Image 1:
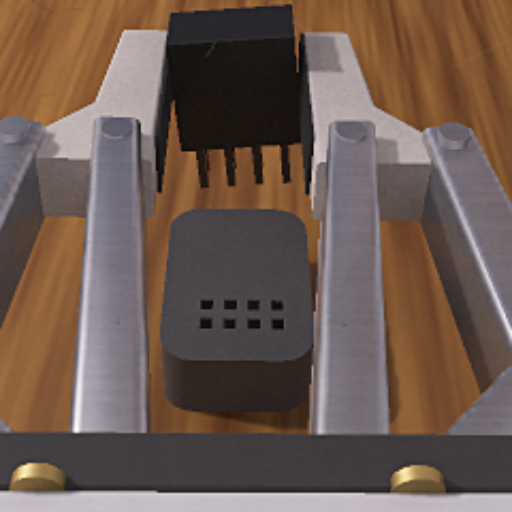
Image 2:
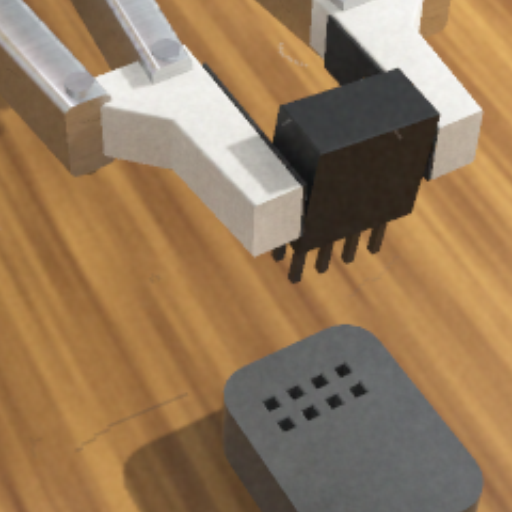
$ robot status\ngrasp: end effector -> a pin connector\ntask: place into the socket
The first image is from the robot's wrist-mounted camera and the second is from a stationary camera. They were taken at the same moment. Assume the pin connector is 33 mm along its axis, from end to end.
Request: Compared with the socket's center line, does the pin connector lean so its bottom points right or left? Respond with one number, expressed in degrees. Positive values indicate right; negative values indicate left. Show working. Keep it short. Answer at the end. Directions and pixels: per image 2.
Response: Bottom at (325, 253)
30 mm back along its center line: (357, 120)
If it were straight, that would be at (336, 122)
The difference has a component of 21.1 px right
At about 6.8 px/mm, that's 21.1 / 6.8 = 3.1 mm
Its top leans asin(3.1 / 30) = 6° that way, so its bottom points left
Answer: -6
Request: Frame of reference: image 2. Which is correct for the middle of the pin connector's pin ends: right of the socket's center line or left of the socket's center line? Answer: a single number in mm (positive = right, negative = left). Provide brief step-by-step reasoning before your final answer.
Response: Bottom at (325, 253), socket at (314, 396)
Gap along the axis ≈ 39.4 mm
Pushed straight in, it lands at (313, 394)
Its miss has a component of 1.0 px left
Scale that way ≈ 5.55 px/mm
Offset = 1.0 / 5.55 = 0.2 mm
Answer: -0.2
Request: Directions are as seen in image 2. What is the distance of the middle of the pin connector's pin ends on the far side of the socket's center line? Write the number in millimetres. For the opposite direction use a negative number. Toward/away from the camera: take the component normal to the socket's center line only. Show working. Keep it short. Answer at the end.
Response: Image 2: bottom at (325, 253), socket at (314, 396)
Image 1: bottom at (245, 174), socket at (242, 313)
Let g be the gap along the axis, d the offset away from image 2's camera, and s the offset to the right in image 2
s ≈ -0.2 mm
In image 2 it looks 23.0 mm out along the axis: 0.58 g + 0.82 d = 23.0
In image 1 it looks 25.2 mm out along the axis: 0.65 g - 0.62 d + 0.44 s = 25.2
Solving: g = 39.2 mm, d = 0.3 mm
Answer: 0.3
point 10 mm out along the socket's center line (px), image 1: (243, 281)
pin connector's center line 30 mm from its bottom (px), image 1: (231, 36)
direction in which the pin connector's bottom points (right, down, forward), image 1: [0.07, 0.85, 0.52]
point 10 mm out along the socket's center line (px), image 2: (317, 363)
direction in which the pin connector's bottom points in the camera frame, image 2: [-0.09, 0.68, 0.72]
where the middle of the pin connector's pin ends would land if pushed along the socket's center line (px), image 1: (242, 315)
